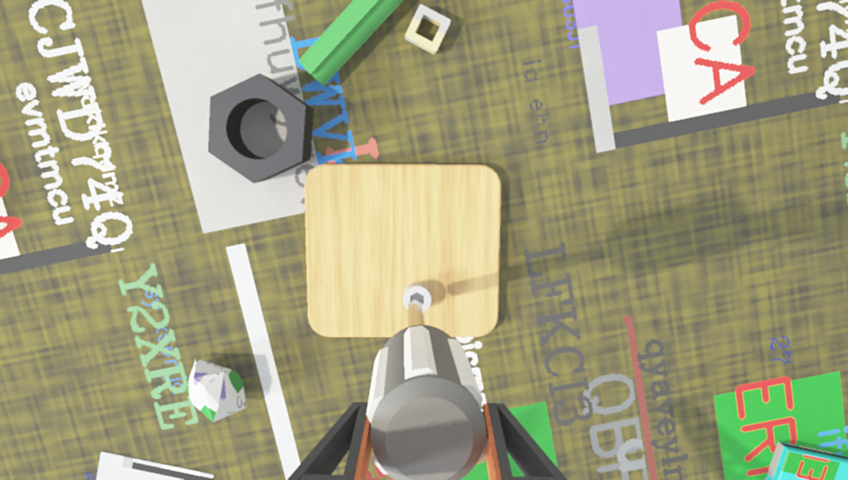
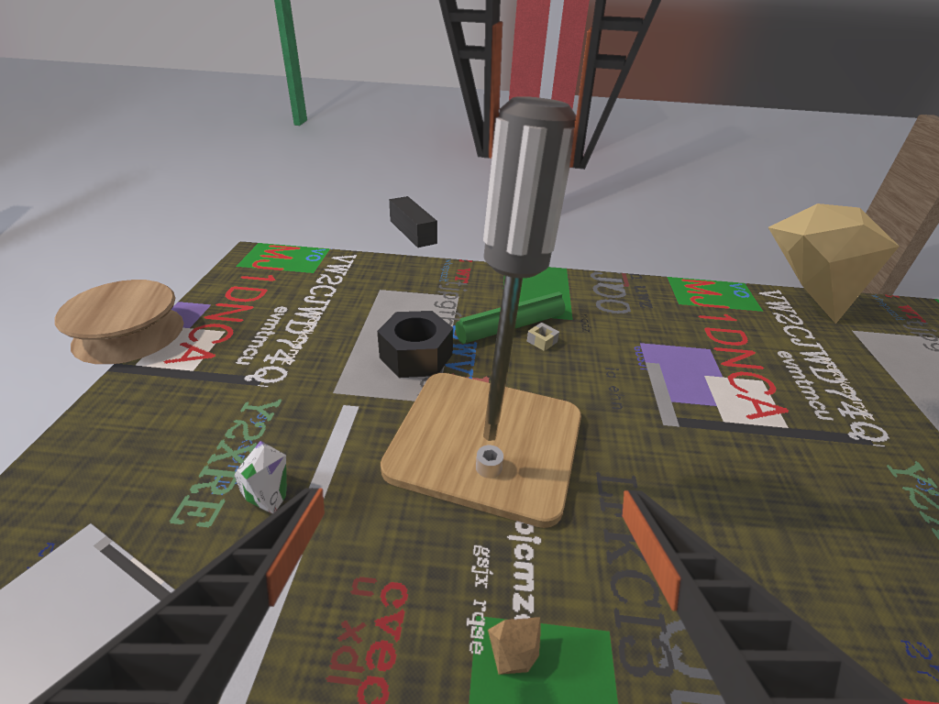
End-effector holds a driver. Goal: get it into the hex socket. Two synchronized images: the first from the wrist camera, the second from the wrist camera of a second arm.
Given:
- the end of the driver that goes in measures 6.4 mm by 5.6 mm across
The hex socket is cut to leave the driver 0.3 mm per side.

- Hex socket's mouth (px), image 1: [416, 299]
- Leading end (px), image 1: [414, 306]
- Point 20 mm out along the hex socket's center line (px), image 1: [416, 312]
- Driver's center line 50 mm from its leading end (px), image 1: [417, 335]
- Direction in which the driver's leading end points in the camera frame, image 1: [-0.04, -0.08, 1.00]
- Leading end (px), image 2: [489, 436]
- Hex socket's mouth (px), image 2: [490, 455]
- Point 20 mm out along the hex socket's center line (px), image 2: [493, 424]
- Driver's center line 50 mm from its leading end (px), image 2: [504, 342]
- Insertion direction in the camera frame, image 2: [-0.04, 0.79, 0.61]
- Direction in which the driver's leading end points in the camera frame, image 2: [-0.09, 0.82, 0.56]
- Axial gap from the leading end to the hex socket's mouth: 11.8 mm
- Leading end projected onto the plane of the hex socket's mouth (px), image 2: [488, 454]
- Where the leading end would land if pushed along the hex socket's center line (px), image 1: [414, 299]
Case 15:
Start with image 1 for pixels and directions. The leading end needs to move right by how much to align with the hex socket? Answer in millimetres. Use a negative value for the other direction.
0.9
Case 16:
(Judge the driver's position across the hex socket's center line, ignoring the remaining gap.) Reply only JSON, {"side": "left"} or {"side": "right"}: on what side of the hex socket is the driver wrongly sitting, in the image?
{"side": "left"}
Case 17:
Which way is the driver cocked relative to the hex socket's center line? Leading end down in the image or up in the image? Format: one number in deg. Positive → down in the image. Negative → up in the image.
4
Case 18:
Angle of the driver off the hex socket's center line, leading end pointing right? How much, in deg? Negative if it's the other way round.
-1
